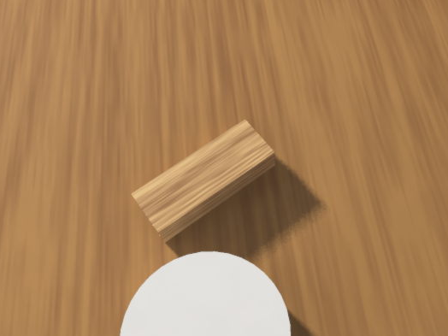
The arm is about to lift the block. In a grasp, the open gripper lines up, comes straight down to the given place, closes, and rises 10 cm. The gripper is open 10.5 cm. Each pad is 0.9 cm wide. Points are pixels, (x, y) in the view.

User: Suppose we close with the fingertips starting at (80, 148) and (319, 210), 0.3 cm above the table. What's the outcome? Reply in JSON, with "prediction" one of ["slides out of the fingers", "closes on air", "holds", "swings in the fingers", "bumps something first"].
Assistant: {"prediction": "holds"}
